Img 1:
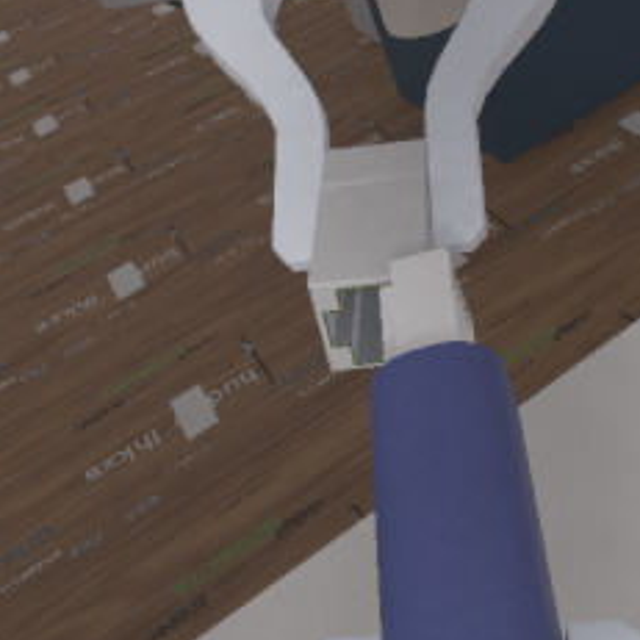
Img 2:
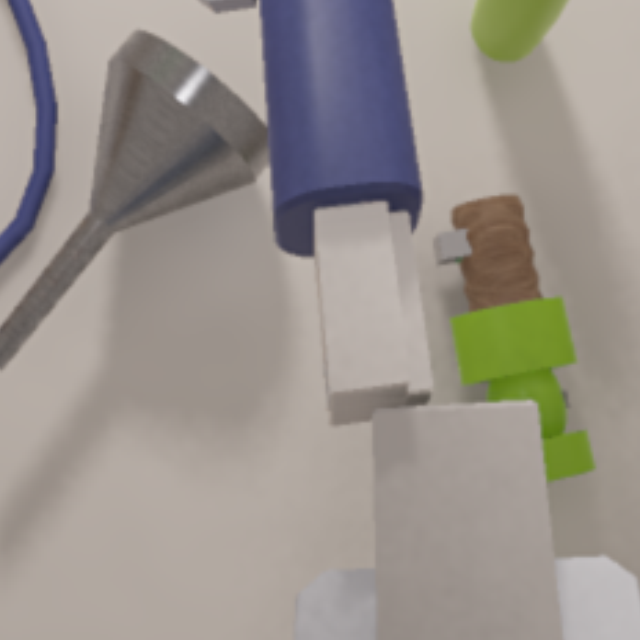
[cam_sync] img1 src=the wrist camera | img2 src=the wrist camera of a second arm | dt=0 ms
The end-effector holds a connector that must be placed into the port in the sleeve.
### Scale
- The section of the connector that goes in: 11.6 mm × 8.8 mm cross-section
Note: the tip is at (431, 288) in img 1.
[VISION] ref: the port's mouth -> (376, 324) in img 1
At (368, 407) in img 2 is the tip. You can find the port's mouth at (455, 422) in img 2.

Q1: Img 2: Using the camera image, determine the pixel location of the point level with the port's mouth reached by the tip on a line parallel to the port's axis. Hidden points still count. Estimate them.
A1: (368, 413)

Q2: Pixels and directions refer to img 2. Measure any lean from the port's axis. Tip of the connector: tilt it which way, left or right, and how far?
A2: 6° to the left

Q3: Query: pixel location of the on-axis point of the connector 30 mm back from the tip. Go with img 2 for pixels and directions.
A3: (332, 76)

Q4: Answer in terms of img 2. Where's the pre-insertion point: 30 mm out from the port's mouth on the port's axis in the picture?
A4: (434, 96)

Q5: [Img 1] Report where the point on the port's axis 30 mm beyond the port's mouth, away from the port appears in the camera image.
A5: (361, 586)

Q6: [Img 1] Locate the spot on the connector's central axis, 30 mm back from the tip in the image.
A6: (462, 542)

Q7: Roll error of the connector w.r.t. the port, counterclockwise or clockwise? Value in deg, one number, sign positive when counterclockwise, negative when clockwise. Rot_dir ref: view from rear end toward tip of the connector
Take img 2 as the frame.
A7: +6

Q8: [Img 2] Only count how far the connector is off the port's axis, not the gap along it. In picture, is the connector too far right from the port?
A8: No

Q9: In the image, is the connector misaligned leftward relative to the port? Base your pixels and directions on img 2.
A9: Yes

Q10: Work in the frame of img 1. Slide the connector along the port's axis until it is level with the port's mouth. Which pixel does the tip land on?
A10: (431, 285)

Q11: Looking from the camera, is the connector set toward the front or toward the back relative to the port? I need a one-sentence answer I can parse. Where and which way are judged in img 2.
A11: It is set toward the front.

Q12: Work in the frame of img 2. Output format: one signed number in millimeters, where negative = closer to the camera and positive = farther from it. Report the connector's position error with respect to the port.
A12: -5.0

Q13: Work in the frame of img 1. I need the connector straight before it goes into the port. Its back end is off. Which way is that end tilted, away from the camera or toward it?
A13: Toward the camera.
